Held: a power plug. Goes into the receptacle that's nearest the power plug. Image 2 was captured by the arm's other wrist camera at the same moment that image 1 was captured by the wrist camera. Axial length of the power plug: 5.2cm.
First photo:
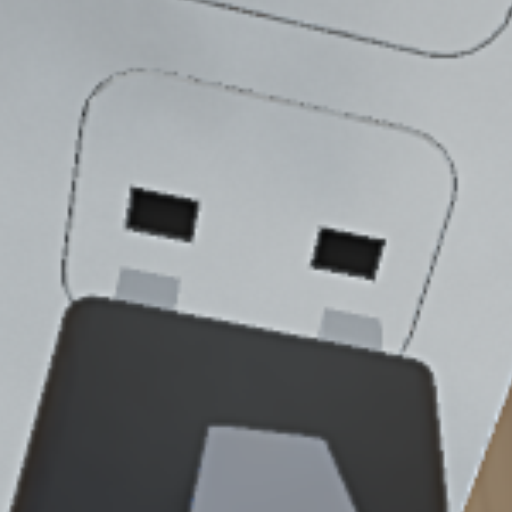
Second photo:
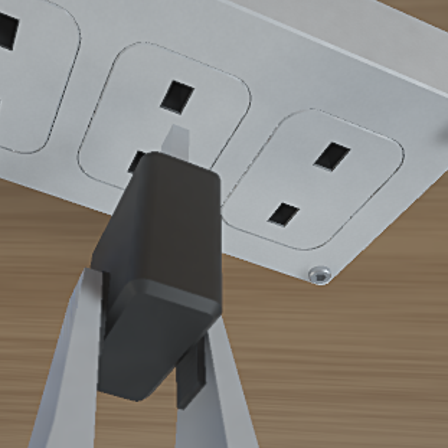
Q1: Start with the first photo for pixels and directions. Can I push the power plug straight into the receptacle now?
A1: Yes. It's lined up and straight, so push it straight in.
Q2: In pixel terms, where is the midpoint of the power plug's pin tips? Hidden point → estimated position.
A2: (250, 306)
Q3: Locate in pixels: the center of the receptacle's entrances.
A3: (255, 234)
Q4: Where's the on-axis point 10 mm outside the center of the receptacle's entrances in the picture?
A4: (252, 279)
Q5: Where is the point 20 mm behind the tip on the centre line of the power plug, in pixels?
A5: (241, 415)
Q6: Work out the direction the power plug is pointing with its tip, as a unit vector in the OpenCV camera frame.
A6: [-0.04, -0.63, 0.78]
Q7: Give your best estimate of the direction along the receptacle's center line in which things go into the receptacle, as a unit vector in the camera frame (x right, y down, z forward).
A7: [-0.04, -0.63, 0.78]
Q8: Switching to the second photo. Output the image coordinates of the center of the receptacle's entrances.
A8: (158, 133)
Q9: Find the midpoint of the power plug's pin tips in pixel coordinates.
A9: (156, 172)
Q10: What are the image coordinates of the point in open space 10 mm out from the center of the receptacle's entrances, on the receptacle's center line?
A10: (156, 157)
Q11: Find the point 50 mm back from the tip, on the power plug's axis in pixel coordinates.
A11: (139, 346)
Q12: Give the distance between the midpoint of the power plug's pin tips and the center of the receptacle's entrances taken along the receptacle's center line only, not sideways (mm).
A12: 15.3 mm
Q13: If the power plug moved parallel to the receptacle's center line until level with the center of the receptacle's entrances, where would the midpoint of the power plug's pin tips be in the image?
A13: (159, 133)
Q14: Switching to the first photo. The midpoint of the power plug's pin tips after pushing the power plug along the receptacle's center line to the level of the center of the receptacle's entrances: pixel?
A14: (255, 236)
